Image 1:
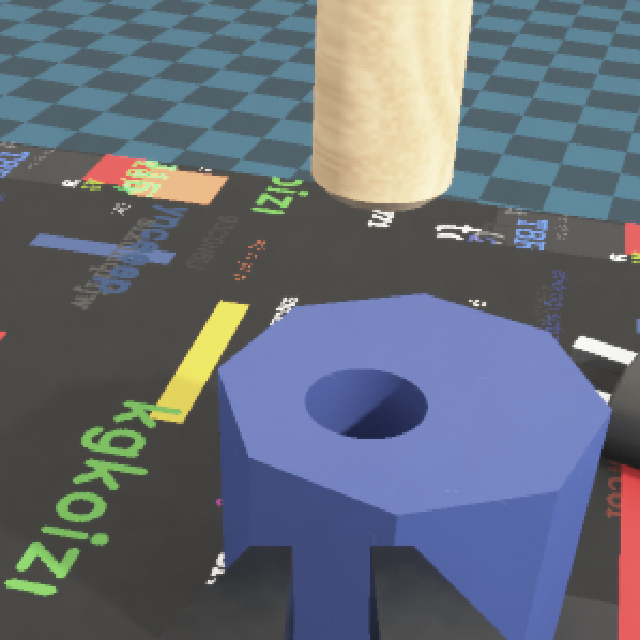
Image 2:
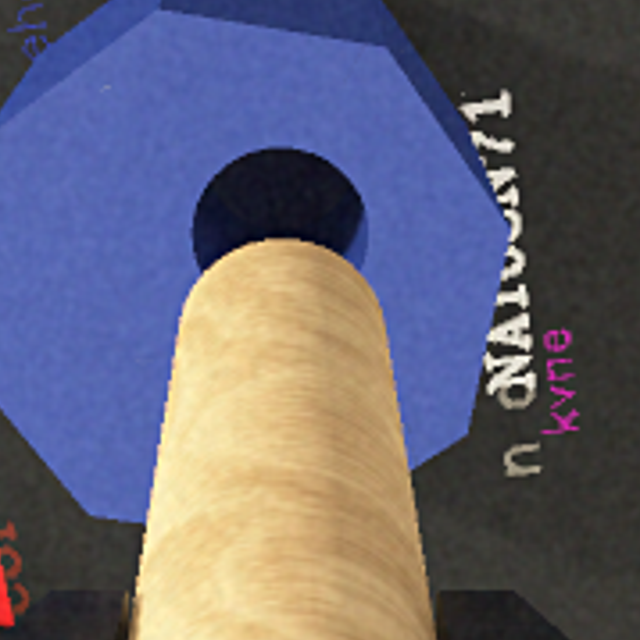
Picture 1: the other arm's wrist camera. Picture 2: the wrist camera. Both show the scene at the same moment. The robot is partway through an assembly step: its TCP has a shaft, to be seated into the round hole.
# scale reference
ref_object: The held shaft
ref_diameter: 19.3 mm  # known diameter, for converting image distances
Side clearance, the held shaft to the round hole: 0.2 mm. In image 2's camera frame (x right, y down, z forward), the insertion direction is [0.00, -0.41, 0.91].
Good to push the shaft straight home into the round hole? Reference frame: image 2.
Yes. It's lined up and straight, so push it straight in.
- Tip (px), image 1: (380, 187)
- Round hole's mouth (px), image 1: (366, 402)
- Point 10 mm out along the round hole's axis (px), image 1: (370, 348)
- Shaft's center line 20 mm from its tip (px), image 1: (392, 36)
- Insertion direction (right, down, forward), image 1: [-0.04, 0.76, 0.65]
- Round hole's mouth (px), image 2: (280, 235)
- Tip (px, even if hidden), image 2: (282, 333)
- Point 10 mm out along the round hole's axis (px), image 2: (280, 259)
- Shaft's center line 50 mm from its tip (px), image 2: (282, 551)
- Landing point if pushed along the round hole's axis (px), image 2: (282, 234)
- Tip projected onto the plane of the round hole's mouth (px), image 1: (364, 402)
